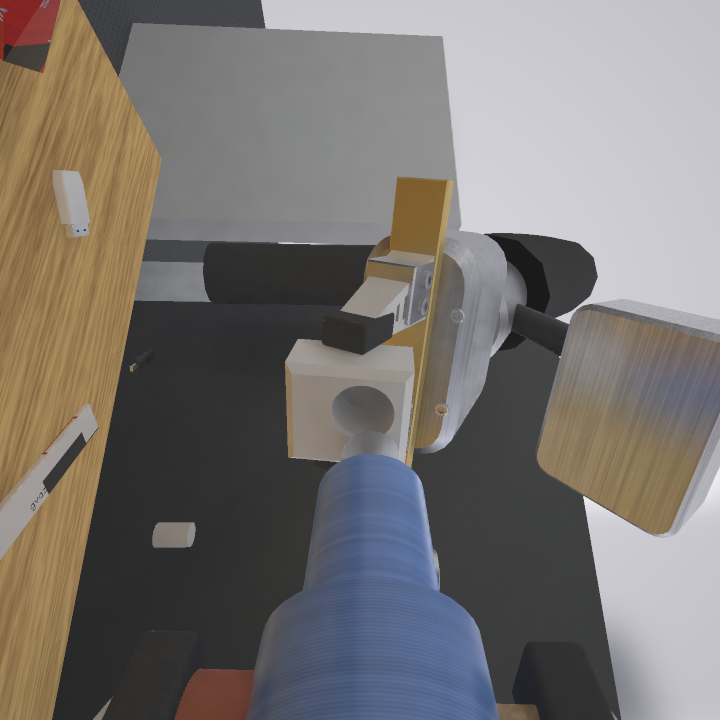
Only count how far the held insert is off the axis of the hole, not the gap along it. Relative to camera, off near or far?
Far

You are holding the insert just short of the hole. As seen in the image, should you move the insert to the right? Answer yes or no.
No

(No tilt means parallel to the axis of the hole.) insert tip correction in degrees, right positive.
4
